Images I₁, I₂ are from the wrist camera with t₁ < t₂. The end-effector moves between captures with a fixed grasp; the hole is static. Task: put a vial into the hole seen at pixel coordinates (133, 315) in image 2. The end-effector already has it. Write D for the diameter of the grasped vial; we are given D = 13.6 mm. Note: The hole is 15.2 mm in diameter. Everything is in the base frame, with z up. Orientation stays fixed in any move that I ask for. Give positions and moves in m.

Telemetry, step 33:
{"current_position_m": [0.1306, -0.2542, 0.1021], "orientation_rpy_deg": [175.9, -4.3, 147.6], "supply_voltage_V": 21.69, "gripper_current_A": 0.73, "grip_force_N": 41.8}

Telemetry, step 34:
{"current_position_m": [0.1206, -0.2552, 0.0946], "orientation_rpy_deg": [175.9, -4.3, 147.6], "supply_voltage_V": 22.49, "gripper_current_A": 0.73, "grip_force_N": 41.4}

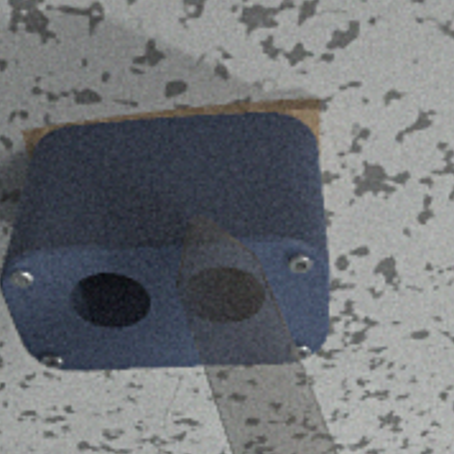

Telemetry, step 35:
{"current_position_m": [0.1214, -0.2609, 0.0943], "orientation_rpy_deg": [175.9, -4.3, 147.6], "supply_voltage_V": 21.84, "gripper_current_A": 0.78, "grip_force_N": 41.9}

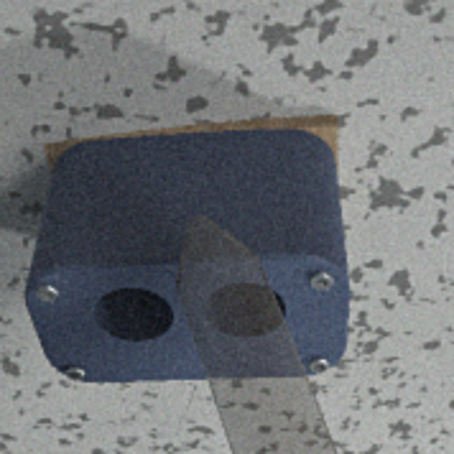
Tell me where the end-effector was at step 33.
[0.1306, -0.2542, 0.1021]
